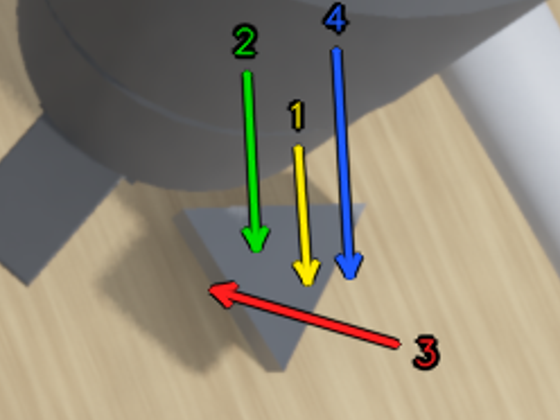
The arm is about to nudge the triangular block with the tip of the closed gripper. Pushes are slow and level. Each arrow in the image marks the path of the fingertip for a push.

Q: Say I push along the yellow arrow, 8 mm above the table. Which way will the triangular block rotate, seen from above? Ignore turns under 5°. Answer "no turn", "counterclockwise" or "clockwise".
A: clockwise
